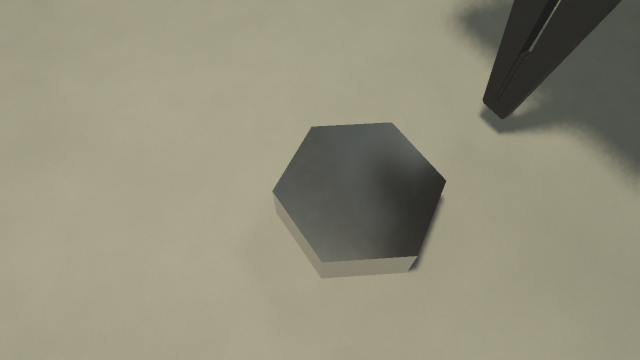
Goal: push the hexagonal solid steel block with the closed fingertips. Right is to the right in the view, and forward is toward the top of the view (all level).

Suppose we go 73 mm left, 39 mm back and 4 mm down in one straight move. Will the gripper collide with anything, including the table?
Yes.
